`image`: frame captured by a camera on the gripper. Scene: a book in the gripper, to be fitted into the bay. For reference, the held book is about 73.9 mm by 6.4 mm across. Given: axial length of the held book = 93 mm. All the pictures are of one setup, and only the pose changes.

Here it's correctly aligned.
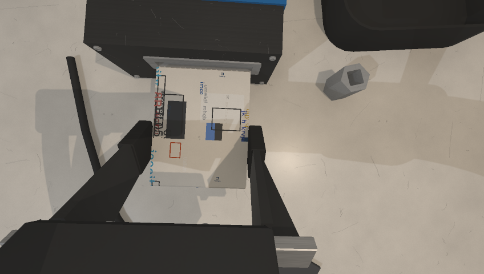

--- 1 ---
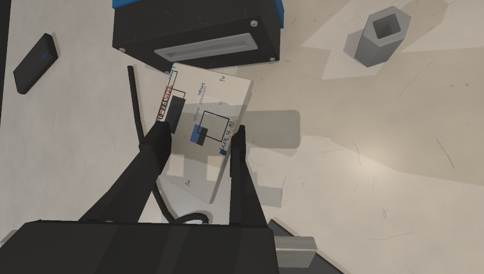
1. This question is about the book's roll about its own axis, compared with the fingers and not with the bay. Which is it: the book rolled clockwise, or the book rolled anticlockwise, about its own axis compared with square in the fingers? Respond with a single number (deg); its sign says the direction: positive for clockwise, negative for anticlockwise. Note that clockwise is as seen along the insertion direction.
-26

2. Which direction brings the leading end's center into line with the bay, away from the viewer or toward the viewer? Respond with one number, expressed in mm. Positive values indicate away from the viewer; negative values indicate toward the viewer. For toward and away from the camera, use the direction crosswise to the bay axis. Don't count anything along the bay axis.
13.3

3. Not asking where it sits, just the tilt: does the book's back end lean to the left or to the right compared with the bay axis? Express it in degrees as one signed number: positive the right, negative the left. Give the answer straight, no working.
-15

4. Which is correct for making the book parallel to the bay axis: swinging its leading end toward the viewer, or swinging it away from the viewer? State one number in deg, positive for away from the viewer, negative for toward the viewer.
8

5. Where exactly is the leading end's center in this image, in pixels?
(211,71)

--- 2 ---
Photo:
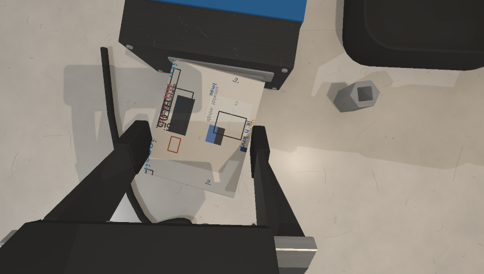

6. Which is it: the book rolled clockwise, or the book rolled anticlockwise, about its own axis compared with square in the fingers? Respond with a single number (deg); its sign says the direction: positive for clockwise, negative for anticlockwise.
-4

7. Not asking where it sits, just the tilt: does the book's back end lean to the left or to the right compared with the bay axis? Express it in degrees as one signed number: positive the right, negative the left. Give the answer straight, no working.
-6

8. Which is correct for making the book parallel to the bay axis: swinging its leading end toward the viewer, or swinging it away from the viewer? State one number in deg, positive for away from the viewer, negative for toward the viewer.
1

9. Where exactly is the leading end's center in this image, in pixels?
(220,71)

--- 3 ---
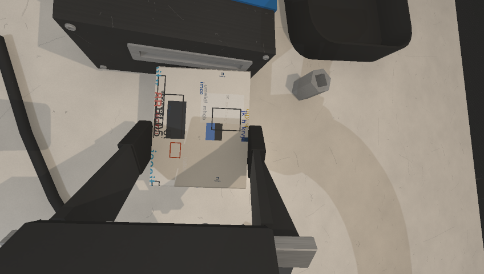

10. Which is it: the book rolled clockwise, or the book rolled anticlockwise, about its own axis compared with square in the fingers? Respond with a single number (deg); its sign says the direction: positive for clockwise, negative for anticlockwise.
0

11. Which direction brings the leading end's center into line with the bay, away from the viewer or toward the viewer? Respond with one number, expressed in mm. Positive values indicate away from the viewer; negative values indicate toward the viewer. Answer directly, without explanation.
-4.2

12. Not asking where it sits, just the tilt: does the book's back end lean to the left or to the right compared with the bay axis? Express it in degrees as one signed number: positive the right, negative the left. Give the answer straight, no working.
-3

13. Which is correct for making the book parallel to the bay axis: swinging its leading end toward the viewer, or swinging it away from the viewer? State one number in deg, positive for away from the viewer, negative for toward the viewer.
2

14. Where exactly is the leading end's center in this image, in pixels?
(204,69)

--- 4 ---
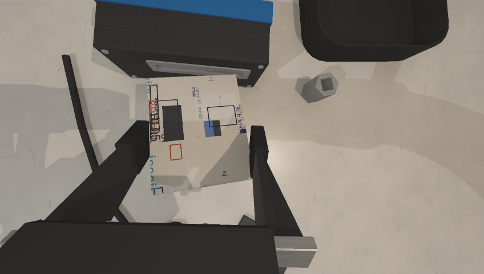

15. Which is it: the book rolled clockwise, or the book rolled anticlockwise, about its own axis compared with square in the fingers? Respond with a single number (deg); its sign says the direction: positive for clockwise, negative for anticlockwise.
7

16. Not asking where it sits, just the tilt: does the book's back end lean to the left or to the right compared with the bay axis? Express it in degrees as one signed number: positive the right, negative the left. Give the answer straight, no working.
8

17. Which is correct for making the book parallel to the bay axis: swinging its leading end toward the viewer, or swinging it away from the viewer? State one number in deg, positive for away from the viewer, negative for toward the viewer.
-16

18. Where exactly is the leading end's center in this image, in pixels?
(193,77)
